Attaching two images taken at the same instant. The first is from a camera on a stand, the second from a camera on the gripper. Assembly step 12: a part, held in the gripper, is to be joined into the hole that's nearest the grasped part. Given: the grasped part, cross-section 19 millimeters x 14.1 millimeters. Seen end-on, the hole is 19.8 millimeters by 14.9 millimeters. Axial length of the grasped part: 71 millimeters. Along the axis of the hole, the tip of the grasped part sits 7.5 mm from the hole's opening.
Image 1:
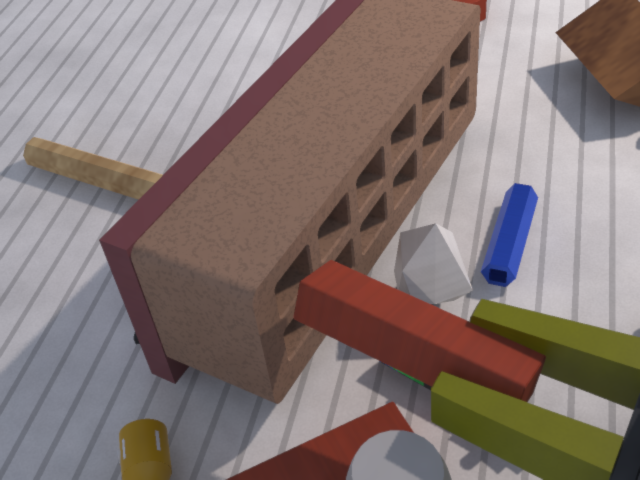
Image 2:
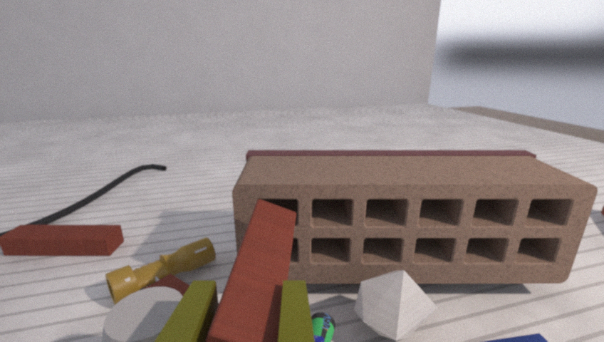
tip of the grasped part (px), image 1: (312, 288)
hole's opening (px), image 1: (294, 281)
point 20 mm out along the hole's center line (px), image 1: (350, 301)
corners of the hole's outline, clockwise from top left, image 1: (307, 244), (312, 276), (281, 318), (275, 287)
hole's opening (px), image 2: (277, 213)
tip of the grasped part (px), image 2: (272, 217)
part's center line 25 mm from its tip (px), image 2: (264, 251)
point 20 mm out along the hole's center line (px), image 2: (274, 235)
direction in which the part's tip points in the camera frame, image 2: [0.05, -0.41, 0.91]
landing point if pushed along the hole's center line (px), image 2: (273, 209)
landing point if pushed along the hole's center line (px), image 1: (291, 281)
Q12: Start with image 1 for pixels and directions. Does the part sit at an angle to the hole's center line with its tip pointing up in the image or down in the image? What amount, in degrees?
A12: 5 degrees up
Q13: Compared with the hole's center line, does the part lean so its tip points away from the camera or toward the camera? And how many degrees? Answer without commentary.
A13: 1 degree toward
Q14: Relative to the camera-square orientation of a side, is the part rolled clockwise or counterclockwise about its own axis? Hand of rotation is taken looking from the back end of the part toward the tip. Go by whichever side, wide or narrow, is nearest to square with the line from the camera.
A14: counterclockwise
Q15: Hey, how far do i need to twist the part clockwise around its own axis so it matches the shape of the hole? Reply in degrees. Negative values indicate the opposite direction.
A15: -21
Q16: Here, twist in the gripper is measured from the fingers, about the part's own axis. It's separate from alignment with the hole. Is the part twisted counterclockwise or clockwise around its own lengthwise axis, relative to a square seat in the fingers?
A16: clockwise
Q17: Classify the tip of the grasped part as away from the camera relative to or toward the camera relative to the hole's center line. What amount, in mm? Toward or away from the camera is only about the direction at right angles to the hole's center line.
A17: 2.6 mm toward
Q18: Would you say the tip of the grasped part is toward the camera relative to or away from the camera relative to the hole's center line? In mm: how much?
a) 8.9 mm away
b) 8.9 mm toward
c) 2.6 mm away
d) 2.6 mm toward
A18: d
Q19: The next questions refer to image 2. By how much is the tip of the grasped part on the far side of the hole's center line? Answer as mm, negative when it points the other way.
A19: -1.6
